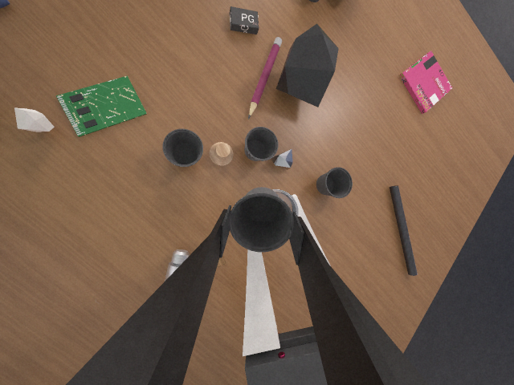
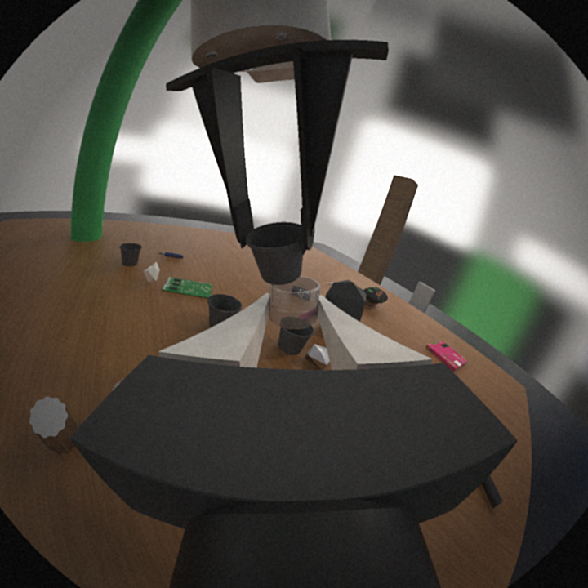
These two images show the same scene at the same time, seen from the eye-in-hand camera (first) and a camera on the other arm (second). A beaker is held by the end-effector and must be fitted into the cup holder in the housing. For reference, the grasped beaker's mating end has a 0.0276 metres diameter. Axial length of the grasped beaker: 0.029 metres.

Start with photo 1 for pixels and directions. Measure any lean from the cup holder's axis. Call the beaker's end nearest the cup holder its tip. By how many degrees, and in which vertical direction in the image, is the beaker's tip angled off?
19° up
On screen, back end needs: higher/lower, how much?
Higher, 19°
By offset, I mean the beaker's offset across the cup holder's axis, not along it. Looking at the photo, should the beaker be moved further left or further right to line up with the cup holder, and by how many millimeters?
Further right, 11 mm
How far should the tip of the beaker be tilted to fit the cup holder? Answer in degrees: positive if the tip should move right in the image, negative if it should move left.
-3°
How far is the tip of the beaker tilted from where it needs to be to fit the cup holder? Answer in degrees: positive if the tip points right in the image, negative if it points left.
+3°
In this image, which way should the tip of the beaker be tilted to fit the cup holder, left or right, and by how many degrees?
Left, 3 degrees
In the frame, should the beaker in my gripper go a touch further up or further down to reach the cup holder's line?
down
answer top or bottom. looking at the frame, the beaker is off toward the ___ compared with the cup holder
top
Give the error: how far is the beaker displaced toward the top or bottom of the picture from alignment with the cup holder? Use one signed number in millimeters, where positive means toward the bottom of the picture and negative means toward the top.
-5 mm
